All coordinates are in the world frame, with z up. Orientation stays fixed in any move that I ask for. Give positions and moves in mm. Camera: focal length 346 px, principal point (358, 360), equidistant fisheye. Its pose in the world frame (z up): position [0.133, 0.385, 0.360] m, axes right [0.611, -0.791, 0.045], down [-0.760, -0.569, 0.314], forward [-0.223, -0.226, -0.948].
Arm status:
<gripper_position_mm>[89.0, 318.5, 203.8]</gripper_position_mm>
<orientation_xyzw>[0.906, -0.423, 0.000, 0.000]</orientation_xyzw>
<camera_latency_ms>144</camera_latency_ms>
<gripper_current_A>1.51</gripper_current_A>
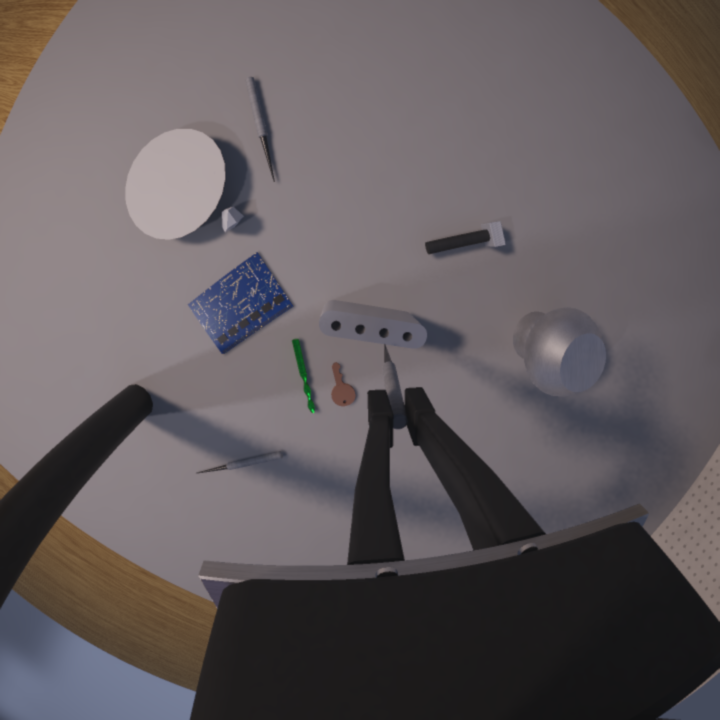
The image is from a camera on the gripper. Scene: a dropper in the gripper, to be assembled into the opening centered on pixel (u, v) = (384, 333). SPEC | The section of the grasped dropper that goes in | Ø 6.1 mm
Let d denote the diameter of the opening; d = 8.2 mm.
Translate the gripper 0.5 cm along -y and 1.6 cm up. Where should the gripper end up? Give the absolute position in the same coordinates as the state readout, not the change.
[89.0, 313.5, 219.8]

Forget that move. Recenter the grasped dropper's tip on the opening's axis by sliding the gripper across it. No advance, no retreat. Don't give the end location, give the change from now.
[5.8, 4.1, 0.0]
